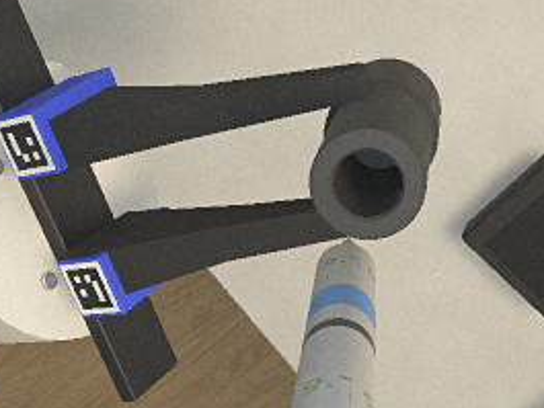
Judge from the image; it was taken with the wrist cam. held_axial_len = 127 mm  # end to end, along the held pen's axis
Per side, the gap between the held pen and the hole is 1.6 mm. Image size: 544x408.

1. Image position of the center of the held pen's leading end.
[348, 240]
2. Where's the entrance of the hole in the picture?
[367, 184]
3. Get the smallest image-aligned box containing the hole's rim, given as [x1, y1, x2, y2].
[332, 151, 402, 218]
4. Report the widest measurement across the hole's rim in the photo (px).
70 px
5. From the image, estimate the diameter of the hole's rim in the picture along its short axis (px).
66 px
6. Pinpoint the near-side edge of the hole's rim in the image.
[376, 152]
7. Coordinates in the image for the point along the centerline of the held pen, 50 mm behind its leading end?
[341, 318]
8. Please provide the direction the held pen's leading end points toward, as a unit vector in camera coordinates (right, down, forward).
[0.06, -0.27, 0.96]
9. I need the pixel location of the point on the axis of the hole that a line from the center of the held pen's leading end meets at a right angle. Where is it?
[364, 193]
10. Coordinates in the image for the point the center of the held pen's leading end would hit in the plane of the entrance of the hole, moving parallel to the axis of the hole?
[351, 231]
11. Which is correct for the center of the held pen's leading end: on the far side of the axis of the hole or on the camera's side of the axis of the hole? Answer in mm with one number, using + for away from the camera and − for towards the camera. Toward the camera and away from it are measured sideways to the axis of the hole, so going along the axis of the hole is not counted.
+10.1
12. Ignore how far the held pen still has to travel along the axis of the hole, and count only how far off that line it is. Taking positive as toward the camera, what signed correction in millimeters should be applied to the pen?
+10.1 mm
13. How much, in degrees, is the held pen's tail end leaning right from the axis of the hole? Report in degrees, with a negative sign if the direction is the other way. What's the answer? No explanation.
+3
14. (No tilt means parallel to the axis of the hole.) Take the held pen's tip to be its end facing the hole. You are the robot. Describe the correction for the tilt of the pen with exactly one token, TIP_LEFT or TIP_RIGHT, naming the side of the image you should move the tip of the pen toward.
TIP_RIGHT
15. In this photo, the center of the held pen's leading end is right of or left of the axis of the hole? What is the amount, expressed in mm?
left, 0.5 mm
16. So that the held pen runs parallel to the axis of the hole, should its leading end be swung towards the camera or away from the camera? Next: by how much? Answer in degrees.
towards, 6°
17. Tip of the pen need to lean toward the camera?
Yes
